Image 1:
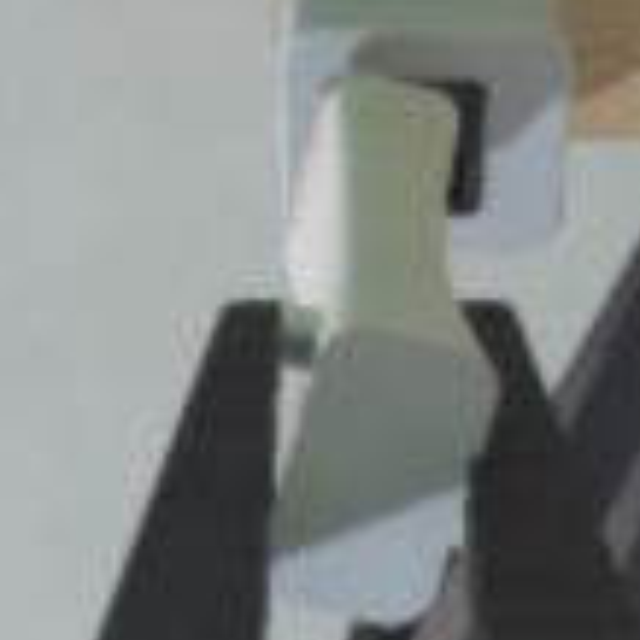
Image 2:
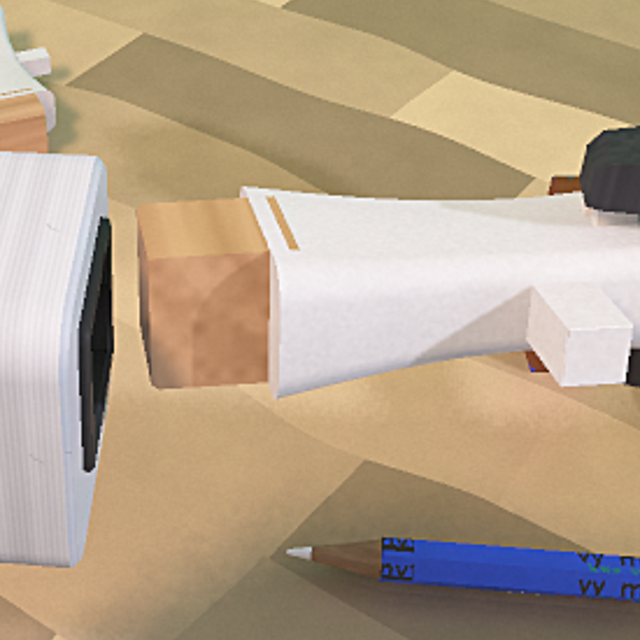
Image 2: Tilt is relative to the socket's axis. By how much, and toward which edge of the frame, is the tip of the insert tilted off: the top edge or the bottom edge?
7° toward the bottom edge
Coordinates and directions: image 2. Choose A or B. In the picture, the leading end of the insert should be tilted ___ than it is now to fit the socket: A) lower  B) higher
B
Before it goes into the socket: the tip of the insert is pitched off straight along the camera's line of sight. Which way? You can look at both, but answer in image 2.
Toward the lens
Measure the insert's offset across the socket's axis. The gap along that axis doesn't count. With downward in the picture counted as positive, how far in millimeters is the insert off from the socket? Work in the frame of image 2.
-5.6 mm
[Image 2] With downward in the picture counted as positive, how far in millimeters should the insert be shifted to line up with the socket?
+5.6 mm
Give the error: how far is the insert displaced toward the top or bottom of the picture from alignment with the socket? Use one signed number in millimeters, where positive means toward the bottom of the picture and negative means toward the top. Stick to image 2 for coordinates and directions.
-5.6 mm
